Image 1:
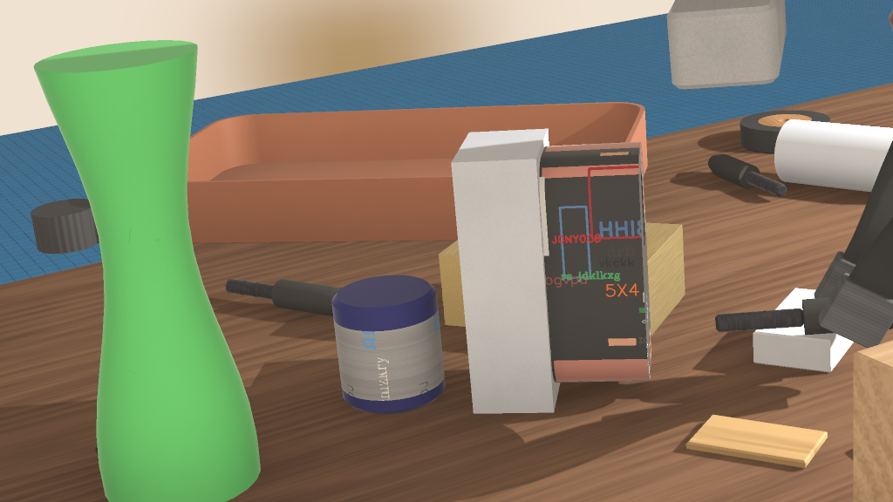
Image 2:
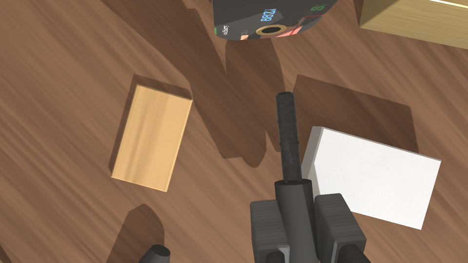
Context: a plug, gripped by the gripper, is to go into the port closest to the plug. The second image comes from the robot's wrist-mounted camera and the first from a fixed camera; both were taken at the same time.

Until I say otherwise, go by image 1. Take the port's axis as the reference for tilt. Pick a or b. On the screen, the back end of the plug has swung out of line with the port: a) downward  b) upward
b
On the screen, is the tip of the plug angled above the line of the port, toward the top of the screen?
No
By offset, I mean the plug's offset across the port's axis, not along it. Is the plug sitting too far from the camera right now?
No
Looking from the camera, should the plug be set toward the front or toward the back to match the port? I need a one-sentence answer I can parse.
It should be set toward the back.
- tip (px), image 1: [715, 323]
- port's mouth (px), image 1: [649, 343]
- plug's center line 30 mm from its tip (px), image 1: [803, 317]
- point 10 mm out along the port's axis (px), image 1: [678, 343]
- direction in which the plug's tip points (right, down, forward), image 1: [-0.98, 0.08, 0.20]
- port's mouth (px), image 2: [271, 30]
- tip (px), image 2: [284, 92]
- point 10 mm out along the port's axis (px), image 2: [273, 58]
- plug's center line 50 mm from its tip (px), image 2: [298, 241]
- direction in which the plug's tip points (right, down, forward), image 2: [-0.09, -1.00, 0.02]
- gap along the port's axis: 23 mm
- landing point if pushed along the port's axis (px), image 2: [278, 23]
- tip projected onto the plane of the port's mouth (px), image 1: [648, 324]
